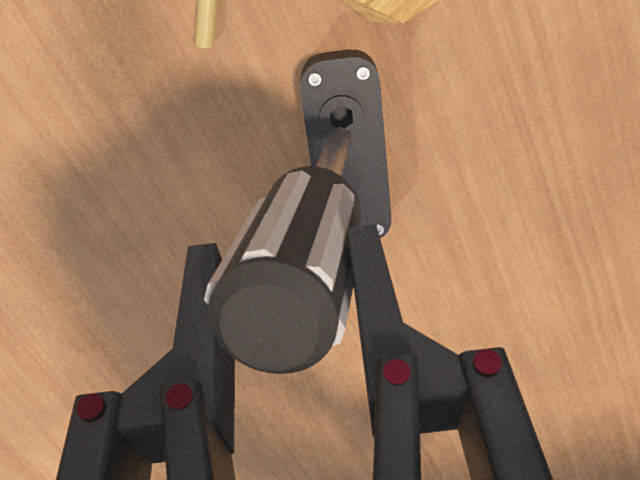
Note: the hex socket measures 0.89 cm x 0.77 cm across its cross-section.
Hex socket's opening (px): (341, 117)
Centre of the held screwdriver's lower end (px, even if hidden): (341, 137)
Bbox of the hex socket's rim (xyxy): [329, 105, 353, 129]
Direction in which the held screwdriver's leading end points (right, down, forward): [0.13, -0.43, 0.89]
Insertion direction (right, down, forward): [-0.02, -0.49, 0.87]
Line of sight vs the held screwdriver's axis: 17.8°
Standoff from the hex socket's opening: 9.8 mm
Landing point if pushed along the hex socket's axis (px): (340, 127)
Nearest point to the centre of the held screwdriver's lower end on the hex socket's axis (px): (342, 127)
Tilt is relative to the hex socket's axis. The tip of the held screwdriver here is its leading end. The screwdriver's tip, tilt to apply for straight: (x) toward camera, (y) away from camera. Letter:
x
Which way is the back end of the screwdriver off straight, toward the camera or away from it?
Toward the camera, by 4.2°.
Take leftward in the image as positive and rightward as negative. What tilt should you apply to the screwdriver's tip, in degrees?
7.9°
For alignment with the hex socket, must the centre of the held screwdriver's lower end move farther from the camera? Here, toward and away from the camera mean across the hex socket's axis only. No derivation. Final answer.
No
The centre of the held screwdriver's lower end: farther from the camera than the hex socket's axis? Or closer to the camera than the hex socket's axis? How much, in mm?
Farther, 3.5 mm
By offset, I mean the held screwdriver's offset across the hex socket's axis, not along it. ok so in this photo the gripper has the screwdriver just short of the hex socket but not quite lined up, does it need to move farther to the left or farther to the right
farther to the right
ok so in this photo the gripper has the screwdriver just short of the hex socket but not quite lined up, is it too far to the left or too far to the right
too far to the left
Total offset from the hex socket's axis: 3.6 mm
